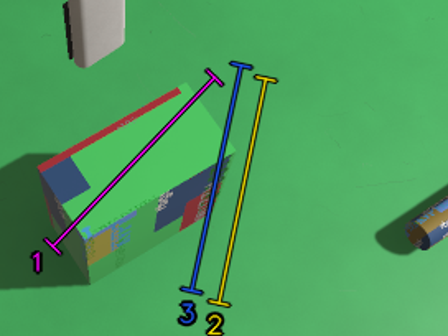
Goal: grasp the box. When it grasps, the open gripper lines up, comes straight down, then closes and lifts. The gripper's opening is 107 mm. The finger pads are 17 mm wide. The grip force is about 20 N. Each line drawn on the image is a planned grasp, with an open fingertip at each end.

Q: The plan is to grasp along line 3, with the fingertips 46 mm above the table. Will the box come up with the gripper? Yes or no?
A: No
